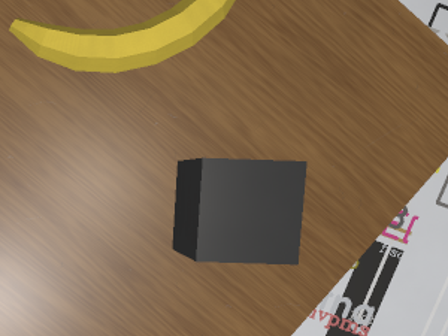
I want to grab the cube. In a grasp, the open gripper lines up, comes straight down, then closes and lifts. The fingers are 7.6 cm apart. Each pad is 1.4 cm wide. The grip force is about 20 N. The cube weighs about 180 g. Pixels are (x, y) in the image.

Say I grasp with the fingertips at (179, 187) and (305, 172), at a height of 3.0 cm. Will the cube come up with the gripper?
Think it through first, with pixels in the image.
Way in: clear.
The fingers overlap it by 2.8 cm from their tips.
Width at the pads: 6.1 cm
Once gripped, the pads press on it about 5° from head-on.
Weight: about 180 g
Center of mass: (233, 209), 1.8 cm horizontally from the middle of where it's gripped
The pads can hold that.
Answer: Yes.
